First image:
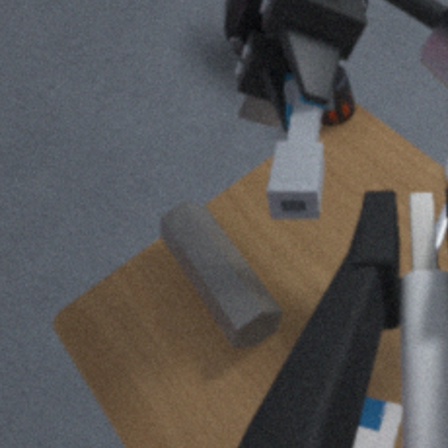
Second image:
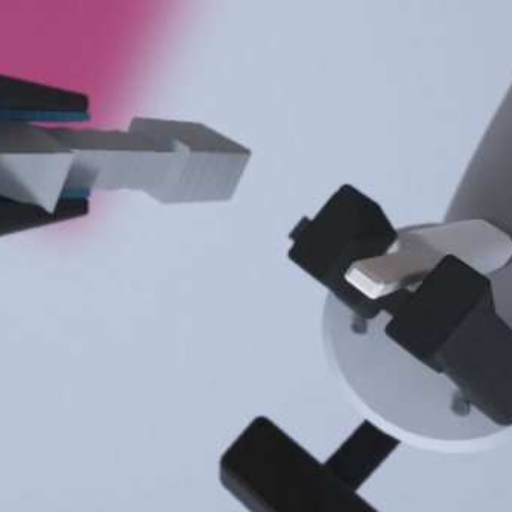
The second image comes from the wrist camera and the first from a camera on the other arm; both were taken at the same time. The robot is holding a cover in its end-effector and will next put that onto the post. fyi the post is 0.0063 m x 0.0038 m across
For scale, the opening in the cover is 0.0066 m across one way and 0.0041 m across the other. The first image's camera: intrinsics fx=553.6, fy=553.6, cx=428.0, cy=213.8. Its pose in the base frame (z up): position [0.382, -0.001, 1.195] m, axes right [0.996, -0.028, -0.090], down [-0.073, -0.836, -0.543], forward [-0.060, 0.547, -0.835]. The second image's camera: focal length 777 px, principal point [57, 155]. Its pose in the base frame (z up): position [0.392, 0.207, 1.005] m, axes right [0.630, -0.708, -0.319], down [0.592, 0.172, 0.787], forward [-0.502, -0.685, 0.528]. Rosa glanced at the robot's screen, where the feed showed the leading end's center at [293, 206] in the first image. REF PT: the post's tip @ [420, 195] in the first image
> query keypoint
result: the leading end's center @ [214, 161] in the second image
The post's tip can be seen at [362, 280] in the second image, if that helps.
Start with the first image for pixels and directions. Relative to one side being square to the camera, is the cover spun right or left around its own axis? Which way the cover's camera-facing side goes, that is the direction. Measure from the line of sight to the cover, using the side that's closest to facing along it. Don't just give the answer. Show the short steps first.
Across its leading end, its midline runs from [268, 205] to [318, 206]
Square to the camera, that would run from [268, 202] to [318, 209]
So it's rolled about 11° left
So: left
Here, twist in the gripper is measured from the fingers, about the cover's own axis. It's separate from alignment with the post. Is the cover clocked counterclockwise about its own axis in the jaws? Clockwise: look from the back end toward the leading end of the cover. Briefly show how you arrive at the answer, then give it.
Across its leading end, its midline runs from [268, 205] to [318, 206]
Square in the fingers, that would run from [269, 197] to [316, 213]
So it's rolled about 26° clockwise
So: no
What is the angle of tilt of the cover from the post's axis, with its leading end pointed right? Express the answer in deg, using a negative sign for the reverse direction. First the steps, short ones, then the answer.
Leading end at [293, 206]
30 mm back along its center line: [303, 137]
If it were straight, that would be at [304, 137]
The difference has a component of 1.0 px left
At about 3.32 px/mm, that's 1.0 / 3.32 = 0.3 mm
Its back end leans asin(0.3 / 30) = 1° that way, so its leading end points right
So: 1
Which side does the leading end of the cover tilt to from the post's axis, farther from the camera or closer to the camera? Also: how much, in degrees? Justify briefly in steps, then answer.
Leading end at [293, 206]
30 mm back along its center line: [303, 137]
If it were straight, that would be at [304, 137]
The difference has a component of 0.1 px farther from the camera
At about 2.6 px/mm, that's 0.1 / 2.6 = 0.0 mm
Its back end leans asin(0.0 / 30) = 0° that way
So: 0°
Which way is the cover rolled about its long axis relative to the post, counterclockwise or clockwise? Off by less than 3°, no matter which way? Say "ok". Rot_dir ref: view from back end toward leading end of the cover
counterclockwise
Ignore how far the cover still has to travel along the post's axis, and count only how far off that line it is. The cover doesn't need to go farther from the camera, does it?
No, it doesn't.
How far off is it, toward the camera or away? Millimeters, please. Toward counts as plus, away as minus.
-6.9 mm
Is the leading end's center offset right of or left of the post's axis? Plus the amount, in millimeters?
left, 33.7 mm
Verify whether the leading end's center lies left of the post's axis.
yes
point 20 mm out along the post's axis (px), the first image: [417, 148]
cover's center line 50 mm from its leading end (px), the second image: [34, 157]
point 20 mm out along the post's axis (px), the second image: [313, 295]
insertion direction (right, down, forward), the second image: [0.66, 0.01, 0.75]
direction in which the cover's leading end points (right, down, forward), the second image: [0.67, 0.02, 0.74]
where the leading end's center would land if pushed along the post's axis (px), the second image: [216, 161]
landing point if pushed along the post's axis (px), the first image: [293, 207]
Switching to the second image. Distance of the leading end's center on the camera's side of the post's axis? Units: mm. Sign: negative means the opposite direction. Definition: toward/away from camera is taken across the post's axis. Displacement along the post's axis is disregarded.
-24.7
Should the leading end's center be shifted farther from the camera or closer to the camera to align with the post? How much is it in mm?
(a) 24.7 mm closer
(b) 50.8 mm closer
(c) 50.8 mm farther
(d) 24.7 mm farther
a
